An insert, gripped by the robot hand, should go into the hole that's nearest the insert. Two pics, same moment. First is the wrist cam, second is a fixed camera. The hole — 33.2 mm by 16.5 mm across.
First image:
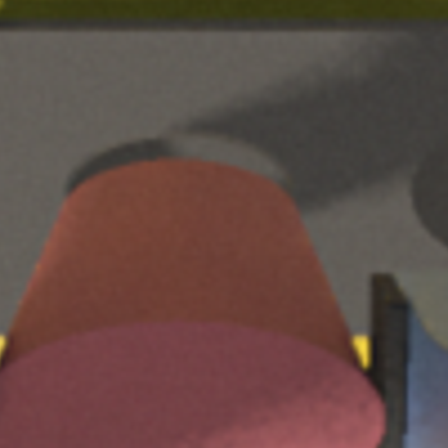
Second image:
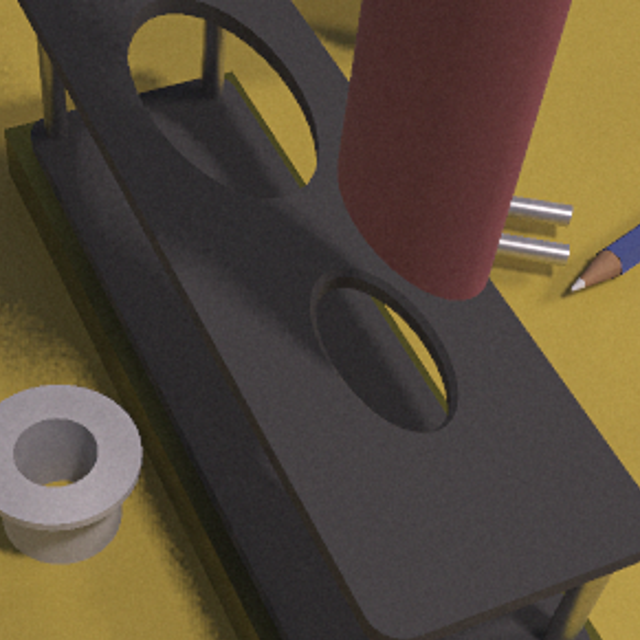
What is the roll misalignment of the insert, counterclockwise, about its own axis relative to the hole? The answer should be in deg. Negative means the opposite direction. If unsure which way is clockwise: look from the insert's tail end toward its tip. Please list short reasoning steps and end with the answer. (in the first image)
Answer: Across its tip, its midline runs from (62, 218) to (295, 218)
Matched to the hole, that would run from (62, 218) to (295, 218)
So it's rolled about 0°
Final answer: 0

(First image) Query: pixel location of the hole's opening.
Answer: (179, 191)

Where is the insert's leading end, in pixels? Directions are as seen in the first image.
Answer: (179, 218)

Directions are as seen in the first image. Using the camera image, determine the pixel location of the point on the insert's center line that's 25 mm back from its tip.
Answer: (179, 247)

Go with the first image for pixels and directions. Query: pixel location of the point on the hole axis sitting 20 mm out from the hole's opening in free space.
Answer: (179, 210)

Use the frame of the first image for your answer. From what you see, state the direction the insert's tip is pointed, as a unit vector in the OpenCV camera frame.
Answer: [0.00, -0.25, 0.97]

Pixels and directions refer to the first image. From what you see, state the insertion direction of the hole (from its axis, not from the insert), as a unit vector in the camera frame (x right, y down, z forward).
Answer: [0.00, -0.25, 0.97]

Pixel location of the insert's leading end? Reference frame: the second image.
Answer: (411, 215)

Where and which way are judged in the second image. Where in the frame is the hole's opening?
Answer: (382, 347)

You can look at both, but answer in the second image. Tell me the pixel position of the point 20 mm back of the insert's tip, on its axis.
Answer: (437, 98)

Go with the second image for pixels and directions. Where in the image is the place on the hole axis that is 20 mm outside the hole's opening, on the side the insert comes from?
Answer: (402, 255)

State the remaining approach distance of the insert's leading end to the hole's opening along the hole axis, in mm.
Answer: 27.8 mm

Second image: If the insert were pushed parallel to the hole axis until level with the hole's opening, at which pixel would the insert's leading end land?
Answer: (382, 347)

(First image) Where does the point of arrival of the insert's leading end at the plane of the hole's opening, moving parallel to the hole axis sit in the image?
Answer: (179, 191)
